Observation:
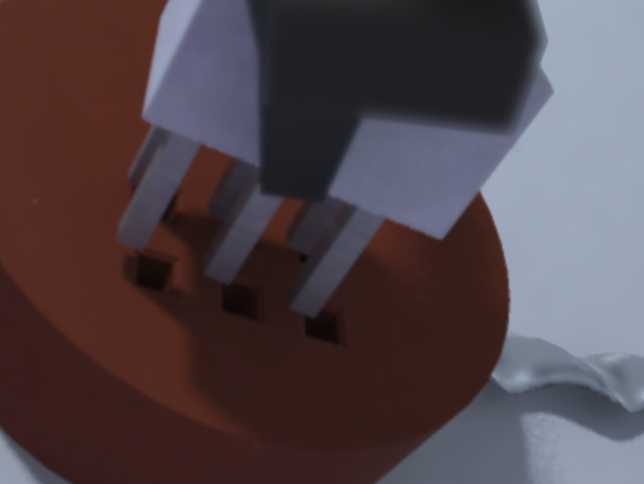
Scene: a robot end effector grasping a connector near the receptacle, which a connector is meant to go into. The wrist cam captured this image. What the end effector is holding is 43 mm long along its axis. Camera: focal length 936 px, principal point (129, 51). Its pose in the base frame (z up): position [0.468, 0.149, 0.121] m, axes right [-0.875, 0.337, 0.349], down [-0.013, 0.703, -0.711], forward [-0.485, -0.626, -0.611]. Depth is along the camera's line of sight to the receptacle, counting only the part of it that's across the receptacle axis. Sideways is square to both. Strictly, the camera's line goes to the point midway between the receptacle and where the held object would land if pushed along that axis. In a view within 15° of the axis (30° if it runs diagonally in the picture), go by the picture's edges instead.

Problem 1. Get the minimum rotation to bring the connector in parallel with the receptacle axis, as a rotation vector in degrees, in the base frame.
[-8, 5, 0]
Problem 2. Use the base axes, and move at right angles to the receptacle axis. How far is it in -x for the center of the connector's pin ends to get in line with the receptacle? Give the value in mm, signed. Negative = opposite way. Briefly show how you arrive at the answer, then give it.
Move right ≈ 4.0 mm, along [-0.60, 0.80, 0.00]
Move away from the camera ≈ 2.3 mm, along [-0.80, -0.60, 0.00]
x: 4.0 × -0.6 + 2.3 × -0.8 = -4.2 mm
Final answer: 4.2
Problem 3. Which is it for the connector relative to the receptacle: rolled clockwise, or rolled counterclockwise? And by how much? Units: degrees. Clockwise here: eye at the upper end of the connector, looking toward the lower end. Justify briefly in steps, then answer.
Across its lower end, its midline runs from (123, 202) to (310, 276)
Matched to the receptacle, that would run from (122, 208) to (309, 269)
So it's rolled about 6° clockwise
Final answer: 6° clockwise
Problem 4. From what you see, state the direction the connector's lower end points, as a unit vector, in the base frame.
[0.08, 0.13, -0.99]
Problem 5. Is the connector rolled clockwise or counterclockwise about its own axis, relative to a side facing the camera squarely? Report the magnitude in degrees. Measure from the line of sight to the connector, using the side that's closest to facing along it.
18° counterclockwise
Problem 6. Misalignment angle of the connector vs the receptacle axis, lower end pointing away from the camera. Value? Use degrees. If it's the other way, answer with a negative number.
-8
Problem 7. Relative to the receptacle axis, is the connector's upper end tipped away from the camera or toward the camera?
Away
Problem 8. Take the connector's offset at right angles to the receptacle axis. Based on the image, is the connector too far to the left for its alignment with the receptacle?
Yes
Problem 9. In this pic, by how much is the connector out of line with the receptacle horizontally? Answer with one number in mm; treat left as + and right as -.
+4.0 mm
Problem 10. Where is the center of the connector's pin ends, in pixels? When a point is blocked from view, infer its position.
(218, 239)
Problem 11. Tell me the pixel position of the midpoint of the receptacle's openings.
(240, 260)
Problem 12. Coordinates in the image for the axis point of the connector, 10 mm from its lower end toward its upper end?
(250, 185)
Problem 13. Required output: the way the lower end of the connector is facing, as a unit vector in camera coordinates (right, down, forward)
[-0.37, 0.79, 0.48]
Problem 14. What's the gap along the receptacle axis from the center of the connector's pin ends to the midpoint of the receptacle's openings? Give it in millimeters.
2.8 mm
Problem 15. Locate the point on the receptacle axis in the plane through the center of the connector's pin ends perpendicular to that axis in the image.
(249, 248)
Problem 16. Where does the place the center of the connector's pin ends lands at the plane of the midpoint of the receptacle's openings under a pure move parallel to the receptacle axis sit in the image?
(209, 251)
